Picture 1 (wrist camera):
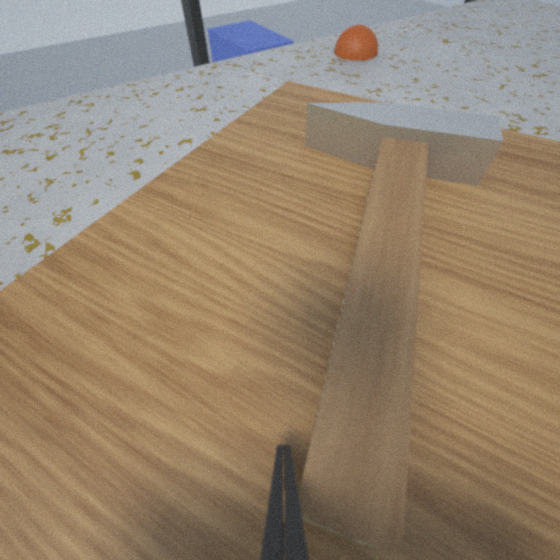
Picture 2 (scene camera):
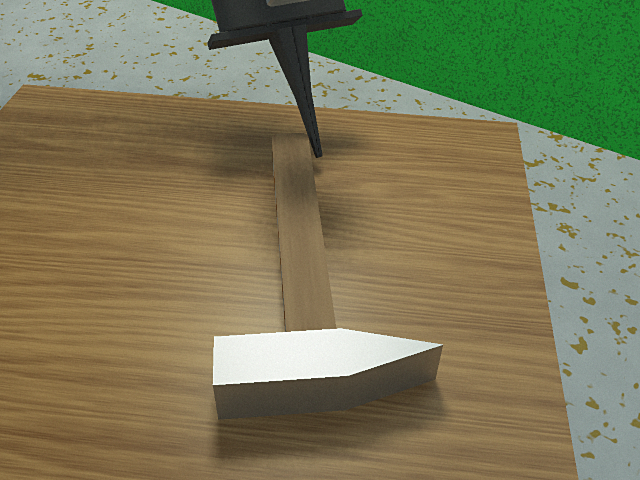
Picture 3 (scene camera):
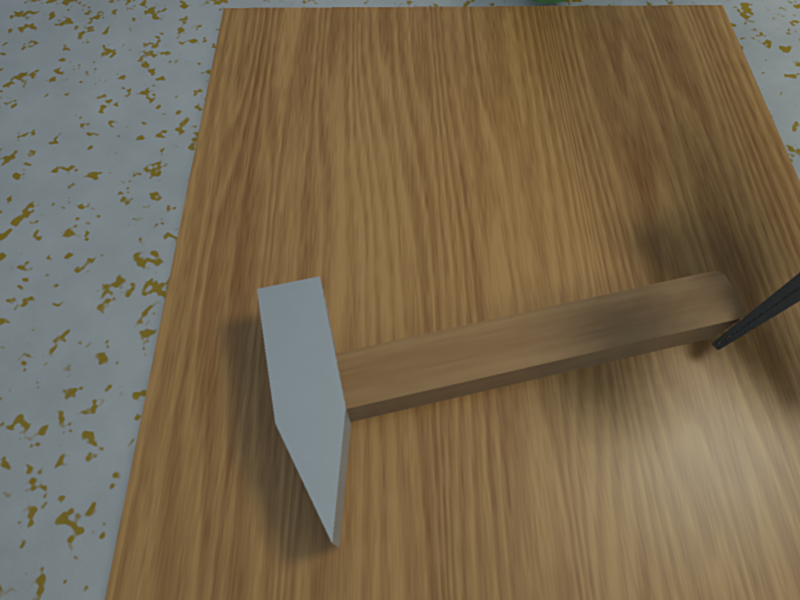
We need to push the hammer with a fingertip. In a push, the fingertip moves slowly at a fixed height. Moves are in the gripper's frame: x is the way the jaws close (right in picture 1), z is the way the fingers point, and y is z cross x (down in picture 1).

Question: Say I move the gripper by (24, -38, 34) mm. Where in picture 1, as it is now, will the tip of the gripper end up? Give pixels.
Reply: (338, 319)

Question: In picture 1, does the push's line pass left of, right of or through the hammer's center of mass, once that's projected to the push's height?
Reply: Through it

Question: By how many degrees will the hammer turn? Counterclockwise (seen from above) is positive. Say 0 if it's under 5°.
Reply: 0

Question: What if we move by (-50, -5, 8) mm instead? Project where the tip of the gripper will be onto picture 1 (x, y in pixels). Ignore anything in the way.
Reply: (147, 425)

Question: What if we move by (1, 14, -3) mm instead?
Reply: (286, 495)

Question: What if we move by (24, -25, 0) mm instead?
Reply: (354, 377)
